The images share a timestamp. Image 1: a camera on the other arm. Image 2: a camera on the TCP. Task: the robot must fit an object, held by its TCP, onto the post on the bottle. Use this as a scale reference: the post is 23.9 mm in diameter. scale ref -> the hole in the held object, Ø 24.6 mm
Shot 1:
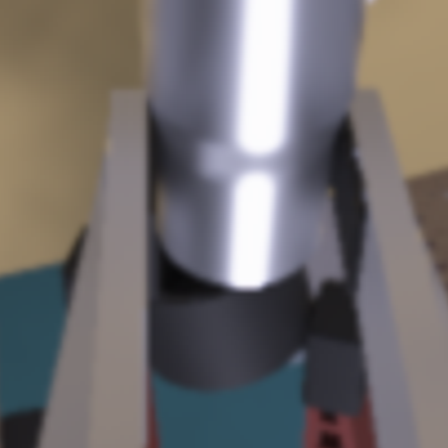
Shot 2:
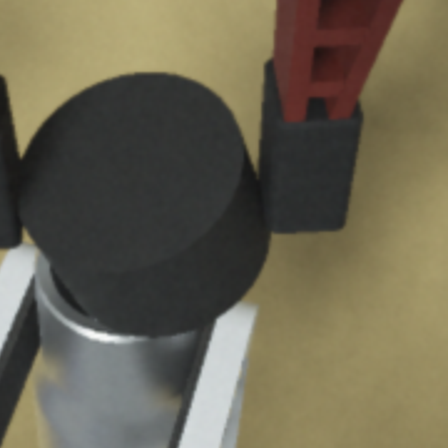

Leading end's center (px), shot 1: [202, 239]
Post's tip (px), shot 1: [239, 223]
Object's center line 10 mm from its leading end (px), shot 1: [217, 290]
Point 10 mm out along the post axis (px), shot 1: [236, 269]
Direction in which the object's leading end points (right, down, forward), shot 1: [-0.28, -0.85, -0.45]
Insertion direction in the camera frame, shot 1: [-0.04, -0.77, -0.64]
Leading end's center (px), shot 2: [165, 239]
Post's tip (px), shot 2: [123, 261]
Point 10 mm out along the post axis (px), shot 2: [124, 215]
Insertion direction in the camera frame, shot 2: [-0.01, 0.66, 0.75]
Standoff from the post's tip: 5.1 mm
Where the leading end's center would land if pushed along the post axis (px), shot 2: [164, 262]
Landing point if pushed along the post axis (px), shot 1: [203, 215]
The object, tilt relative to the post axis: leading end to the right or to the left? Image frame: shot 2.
Right
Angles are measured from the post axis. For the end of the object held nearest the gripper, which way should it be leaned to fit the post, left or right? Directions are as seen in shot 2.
right
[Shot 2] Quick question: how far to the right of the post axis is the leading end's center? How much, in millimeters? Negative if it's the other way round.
5.4
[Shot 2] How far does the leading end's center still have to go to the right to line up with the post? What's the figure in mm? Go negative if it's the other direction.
-5.4
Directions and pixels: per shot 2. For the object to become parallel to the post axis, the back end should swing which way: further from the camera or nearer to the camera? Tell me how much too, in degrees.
Further, 7°
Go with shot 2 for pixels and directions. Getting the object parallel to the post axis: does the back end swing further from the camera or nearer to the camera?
Further
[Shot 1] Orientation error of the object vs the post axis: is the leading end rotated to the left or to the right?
Left
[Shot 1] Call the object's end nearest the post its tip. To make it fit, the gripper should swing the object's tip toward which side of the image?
Right
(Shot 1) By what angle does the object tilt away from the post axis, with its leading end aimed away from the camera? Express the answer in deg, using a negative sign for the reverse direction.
10
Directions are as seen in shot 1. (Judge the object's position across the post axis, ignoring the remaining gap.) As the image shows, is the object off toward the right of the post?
No
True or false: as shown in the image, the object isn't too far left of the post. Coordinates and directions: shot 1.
False
